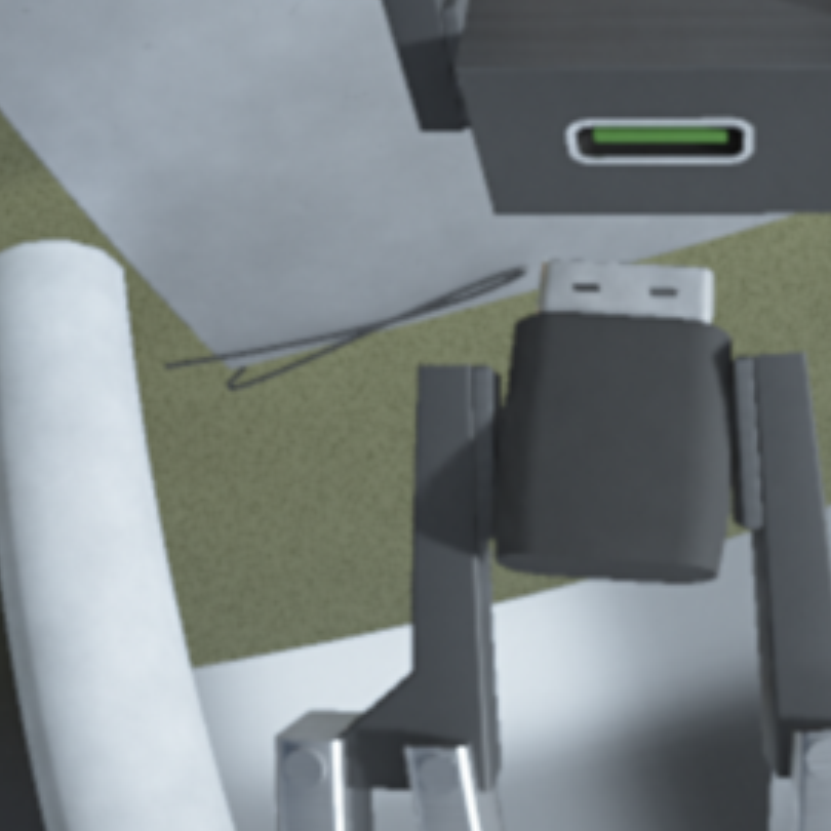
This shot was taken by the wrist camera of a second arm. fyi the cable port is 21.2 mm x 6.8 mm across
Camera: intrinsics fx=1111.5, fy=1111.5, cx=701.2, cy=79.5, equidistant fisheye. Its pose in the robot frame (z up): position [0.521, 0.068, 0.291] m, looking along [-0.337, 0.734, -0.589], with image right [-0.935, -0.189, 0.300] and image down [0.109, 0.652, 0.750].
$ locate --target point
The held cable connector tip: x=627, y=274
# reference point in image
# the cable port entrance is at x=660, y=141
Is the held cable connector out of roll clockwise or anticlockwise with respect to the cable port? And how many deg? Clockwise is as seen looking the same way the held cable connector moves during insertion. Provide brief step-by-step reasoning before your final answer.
Across its tip, its midline runs from x=542, y=269 to x=712, y=279
Matched to the cable port, that would run from x=543, y=272 to x=712, y=277
So it's rolled about 4° clockwise
=> 4° clockwise
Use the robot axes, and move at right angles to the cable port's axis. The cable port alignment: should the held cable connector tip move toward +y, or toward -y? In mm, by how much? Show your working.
Move to the right ≈ 3.5 mm, along [-0.95, -0.13, 0.30]
Move further from the camera ≈ -6.4 mm, along [-0.12, 0.99, 0.04]
y: 3.5 × -0.13 + -6.4 × 0.99 = -6.8 mm
=> 6.8 mm -y
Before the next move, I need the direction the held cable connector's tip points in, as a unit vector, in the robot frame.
[-0.33, -0.06, -0.94]
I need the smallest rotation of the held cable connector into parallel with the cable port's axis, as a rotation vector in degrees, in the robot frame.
[3, -1, -1]
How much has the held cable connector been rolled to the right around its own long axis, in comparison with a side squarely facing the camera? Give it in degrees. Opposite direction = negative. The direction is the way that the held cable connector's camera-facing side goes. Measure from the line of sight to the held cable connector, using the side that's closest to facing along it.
-2
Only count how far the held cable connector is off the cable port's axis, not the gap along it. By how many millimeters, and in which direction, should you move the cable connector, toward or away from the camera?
6.4 mm toward the camera
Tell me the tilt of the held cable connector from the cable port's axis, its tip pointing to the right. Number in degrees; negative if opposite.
2
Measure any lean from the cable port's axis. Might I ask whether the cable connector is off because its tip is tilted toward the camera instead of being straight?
Yes
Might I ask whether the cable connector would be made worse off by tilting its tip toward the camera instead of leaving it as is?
Yes
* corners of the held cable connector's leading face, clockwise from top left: x=540, y=256, x=713, y=267, x=710, y=291, x=544, y=281
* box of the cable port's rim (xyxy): [572, 123, 745, 159]
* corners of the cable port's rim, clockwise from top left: x=572, y=125, x=745, y=123, x=744, y=157, x=578, y=159
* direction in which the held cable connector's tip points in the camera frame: [0.03, -0.78, 0.62]
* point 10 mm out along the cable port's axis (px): x=658, y=207
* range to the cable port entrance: 13.9 cm
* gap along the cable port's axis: 15.6 mm
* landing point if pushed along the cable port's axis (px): x=631, y=171
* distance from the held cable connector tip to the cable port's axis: 7.3 mm
